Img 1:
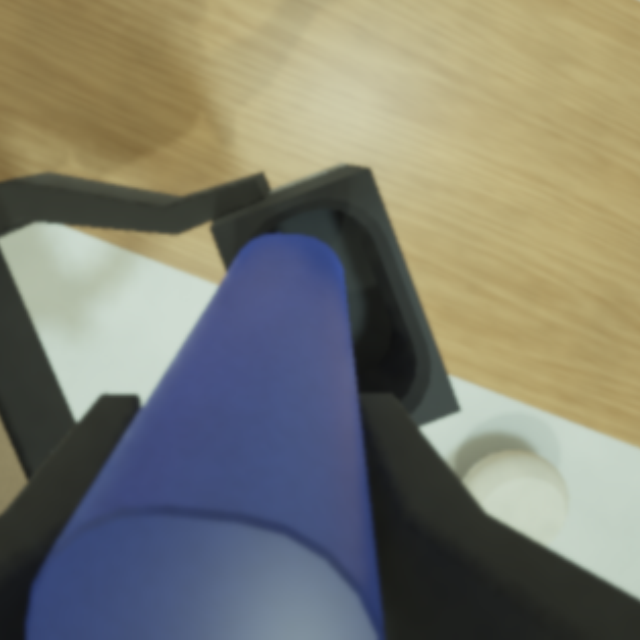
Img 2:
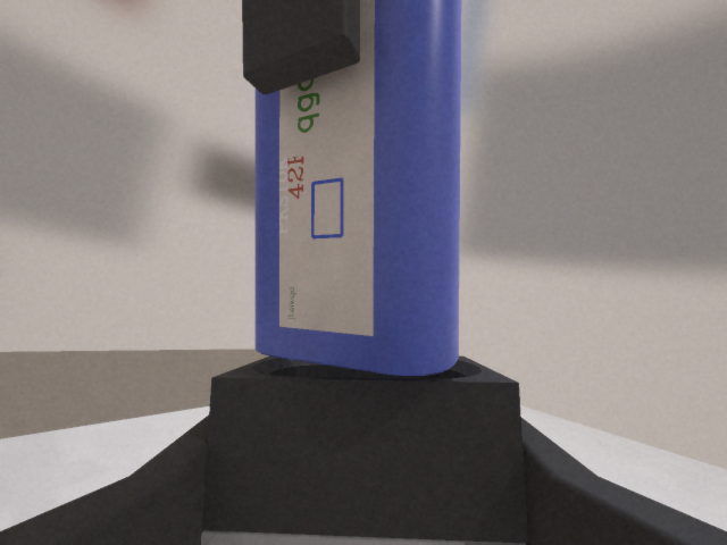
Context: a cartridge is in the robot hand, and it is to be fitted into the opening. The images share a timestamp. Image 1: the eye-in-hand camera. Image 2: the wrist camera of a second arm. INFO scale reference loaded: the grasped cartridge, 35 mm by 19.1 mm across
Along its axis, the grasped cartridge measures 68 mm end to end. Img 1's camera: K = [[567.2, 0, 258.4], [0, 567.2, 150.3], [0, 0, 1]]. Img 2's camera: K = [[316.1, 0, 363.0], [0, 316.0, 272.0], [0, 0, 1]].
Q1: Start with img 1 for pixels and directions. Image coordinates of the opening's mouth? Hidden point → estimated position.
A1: (336, 320)
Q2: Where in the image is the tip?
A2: (286, 334)
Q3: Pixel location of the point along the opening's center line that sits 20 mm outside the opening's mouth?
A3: (357, 363)
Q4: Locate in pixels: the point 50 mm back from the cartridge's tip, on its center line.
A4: (244, 564)
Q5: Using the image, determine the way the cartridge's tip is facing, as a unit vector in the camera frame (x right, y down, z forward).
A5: [0.12, -0.06, 0.99]
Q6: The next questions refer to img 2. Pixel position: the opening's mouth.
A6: (365, 364)
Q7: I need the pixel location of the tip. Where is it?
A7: (352, 350)
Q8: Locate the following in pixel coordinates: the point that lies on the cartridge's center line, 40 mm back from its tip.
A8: (353, 117)
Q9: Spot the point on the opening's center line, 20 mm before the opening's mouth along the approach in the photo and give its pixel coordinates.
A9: (366, 265)
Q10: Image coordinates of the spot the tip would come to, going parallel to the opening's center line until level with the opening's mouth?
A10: (352, 372)
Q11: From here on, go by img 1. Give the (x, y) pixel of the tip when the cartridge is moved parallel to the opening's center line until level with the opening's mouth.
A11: (284, 328)
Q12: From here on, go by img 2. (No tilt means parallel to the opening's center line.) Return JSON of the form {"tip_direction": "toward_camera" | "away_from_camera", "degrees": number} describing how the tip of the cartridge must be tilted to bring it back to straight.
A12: {"tip_direction": "toward_camera", "degrees": 8.3}
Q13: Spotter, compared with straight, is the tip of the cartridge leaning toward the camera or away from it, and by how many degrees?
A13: Away from the camera, 8.3°
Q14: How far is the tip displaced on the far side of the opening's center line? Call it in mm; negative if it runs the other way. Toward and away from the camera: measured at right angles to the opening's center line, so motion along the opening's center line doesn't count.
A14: -8.9
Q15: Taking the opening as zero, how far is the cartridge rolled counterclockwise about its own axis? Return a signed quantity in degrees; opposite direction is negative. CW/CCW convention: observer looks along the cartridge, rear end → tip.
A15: -22.2
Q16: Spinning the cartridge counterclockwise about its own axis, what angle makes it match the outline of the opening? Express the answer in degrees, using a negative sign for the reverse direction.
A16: 22.2
